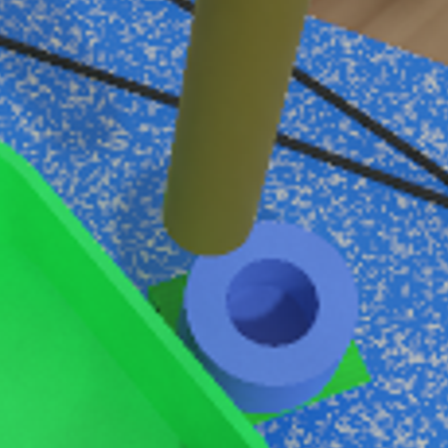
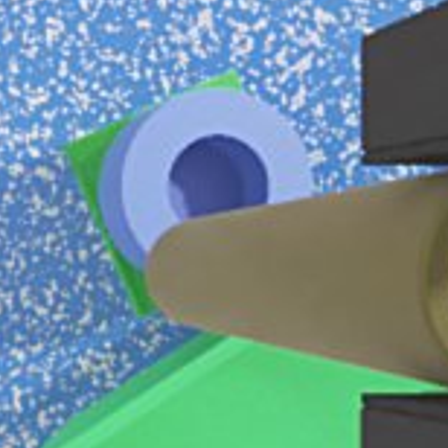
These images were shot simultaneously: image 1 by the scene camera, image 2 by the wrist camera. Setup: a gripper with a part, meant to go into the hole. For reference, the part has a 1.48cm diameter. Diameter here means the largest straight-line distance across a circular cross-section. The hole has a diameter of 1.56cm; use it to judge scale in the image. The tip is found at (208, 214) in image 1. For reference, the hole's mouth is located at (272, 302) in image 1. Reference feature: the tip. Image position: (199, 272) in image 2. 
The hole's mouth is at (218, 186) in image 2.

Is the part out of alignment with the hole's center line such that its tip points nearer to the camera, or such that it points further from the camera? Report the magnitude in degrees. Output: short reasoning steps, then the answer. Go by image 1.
If it were straight, the part would be seen about 20° from end-on
It's seen about 25° from end-on
Its rear end leans 25 - 20 = 5° further from the camera, so its tip points nearer to the camera
Final answer: nearer, 5 deg
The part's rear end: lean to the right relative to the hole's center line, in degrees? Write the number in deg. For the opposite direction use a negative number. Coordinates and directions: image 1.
-1
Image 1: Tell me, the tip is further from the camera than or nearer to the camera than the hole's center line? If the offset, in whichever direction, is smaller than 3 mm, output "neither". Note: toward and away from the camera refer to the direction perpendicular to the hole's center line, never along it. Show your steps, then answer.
Image 1: tip at (208, 214), hole at (272, 302)
Image 2: tip at (199, 272), hole at (218, 186)
Let g be the gap along the axis, d the offset away from image 1's camera, and s the offset to the right in image 1
s ≈ -14.2 mm
In image 1 it looks 9.6 mm out along the axis: 0.32 g + 0.95 d + 0.05 s = 9.6
In image 2 it looks -4.8 mm out along the axis: 0.25 g - 0.87 d + 0.42 s = -4.8
Solving: g = 19.5 mm, d = 4.3 mm
Final answer: further
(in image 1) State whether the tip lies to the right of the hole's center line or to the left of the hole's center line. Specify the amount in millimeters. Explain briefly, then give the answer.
Tip at (208, 214), hole at (272, 302)
Gap along the axis ≈ 19.8 mm
Pushed straight in, it lands at (198, 253)
Its miss has a component of 85.7 px to the left
Scale that way ≈ 6.02 px/mm
Offset = 85.7 / 6.02 = 14.2 mm
Final answer: left, 14.2 mm
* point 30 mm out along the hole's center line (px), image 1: (294, 245)
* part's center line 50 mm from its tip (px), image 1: (238, 66)
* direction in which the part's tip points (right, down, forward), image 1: [-0.18, 0.34, 0.92]
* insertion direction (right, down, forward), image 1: [-0.18, 0.26, 0.95]
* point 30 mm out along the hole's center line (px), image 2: (276, 175)
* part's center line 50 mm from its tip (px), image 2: (268, 274)
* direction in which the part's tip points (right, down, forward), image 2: [-0.10, 0.01, 0.99]
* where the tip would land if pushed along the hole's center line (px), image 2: (166, 272)
